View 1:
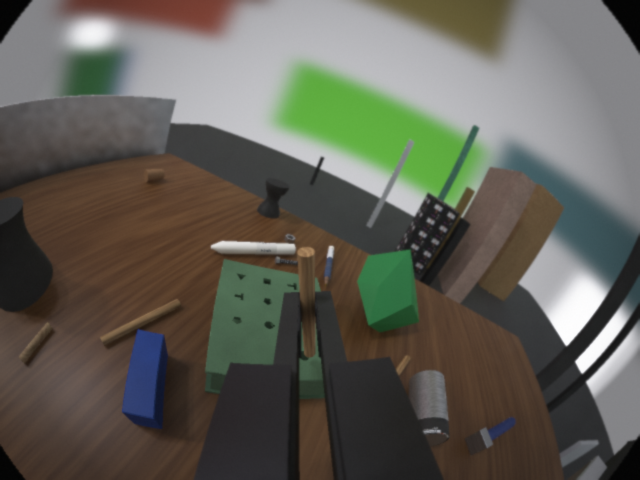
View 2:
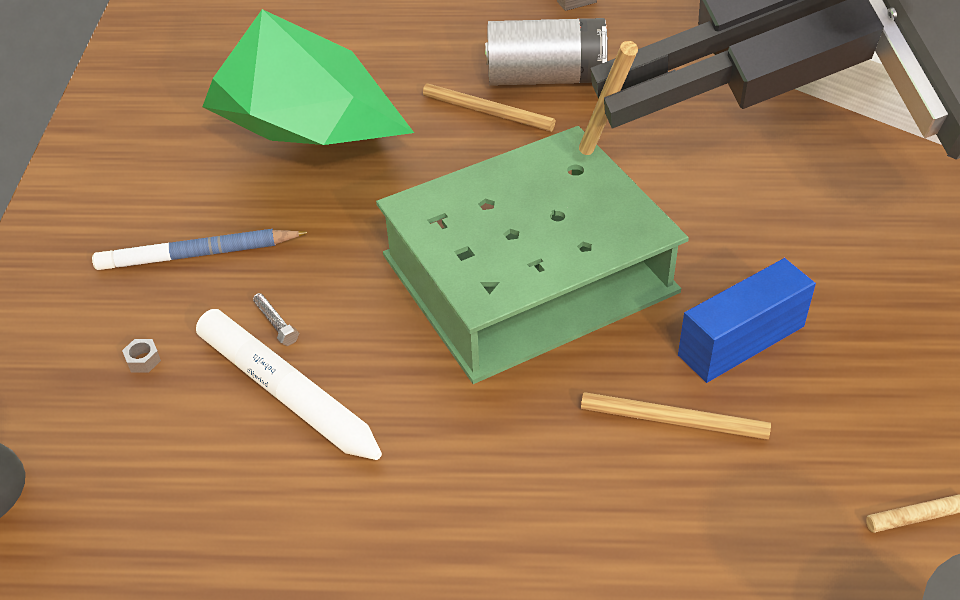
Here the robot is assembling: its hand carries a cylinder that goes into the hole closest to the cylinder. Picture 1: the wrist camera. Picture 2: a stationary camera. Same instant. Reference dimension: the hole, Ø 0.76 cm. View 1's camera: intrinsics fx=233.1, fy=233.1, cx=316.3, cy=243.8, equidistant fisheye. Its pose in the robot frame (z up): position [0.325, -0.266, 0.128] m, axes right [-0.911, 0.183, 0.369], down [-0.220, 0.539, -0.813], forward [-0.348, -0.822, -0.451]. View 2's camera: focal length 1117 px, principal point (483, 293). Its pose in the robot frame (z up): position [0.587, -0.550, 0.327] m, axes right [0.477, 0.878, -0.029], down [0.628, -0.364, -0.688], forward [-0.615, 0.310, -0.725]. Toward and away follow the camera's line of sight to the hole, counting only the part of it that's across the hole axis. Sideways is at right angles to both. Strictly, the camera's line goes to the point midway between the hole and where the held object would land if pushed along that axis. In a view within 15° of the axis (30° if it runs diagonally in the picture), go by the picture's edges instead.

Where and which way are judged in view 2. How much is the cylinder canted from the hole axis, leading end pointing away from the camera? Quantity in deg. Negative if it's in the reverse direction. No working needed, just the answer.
19
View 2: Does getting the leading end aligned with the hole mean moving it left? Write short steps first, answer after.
Leading end at (586, 148), hole at (575, 170)
Gap along the axis ≈ 11.0 mm
Pushed straight in, it lands at (585, 167)
Its miss has a component of 9.7 px right
Scale that way ≈ 2.27 px/mm
Offset = 9.7 / 2.27 = 4.3 mm
Answer: yes
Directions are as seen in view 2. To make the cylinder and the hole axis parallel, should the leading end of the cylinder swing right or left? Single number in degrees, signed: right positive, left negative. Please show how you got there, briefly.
Leading end at (586, 148)
50 mm back along its center line: (614, 82)
If it were straight, that would be at (591, 51)
The difference has a component of 24.5 px right
At about 2.52 px/mm, that's 24.5 / 2.52 = 9.7 mm
Its back end leans asin(9.7 / 50) = 11° that way, so its leading end points left
Answer: 11
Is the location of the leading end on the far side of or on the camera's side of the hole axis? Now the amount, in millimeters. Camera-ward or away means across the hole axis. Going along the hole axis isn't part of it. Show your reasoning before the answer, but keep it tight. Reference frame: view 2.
View 2: leading end at (586, 148), hole at (575, 170)
View 1: leading end at (309, 352), hole at (303, 355)
Let g be the gap along the axis, d the offset away from view 2's camera, and s the offset to the right in view 2
s ≈ 4.3 mm
In view 2 it looks 9.5 mm out along the axis: 0.76 g + 0.65 d = 9.5
In view 1 it looks 2.0 mm across the axis (right is positive): 1.0 d + 0.05 s = 2.0
Solving: g = 11.0 mm, d = 1.8 mm
Answer: 1.8 mm to the far side
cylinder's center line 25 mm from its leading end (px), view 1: (308, 328)
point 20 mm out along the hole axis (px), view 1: (315, 338)
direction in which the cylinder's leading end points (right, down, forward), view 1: [0.00, 0.84, 0.54]
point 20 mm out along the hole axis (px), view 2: (577, 134)
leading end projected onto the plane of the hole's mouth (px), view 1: (303, 361)
